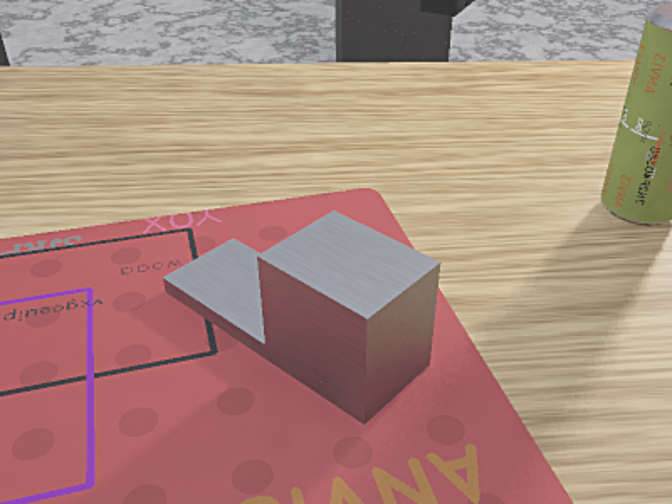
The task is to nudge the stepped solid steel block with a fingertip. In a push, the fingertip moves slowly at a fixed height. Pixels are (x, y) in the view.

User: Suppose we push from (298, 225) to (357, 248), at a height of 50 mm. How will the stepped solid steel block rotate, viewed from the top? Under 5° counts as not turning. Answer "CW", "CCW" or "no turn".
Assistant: CW
